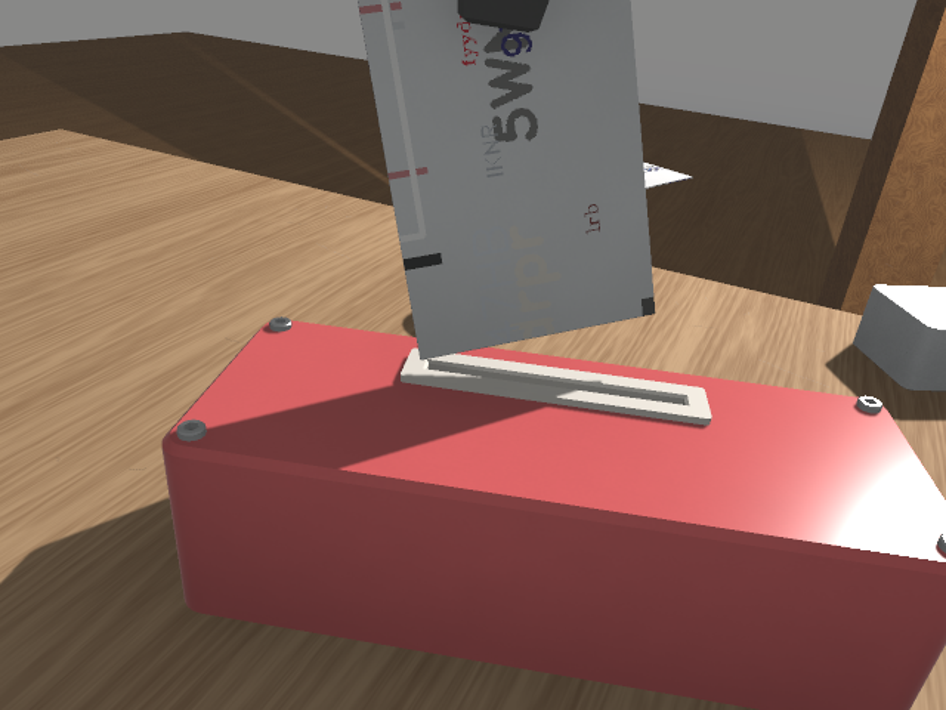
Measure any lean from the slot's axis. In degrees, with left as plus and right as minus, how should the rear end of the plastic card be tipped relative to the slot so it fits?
-14°
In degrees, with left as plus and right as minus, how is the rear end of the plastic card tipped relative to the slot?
+14°
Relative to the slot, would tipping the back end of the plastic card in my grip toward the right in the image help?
Yes
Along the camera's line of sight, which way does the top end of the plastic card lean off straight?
Away from the camera
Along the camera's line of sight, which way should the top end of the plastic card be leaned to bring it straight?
Toward the camera
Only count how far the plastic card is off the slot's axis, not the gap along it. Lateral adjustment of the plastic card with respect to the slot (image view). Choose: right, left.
Right
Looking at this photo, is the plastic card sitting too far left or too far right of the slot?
It's sitting too far left.
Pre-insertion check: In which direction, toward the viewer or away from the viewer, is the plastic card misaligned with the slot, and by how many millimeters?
Away from the viewer, 6.4 mm
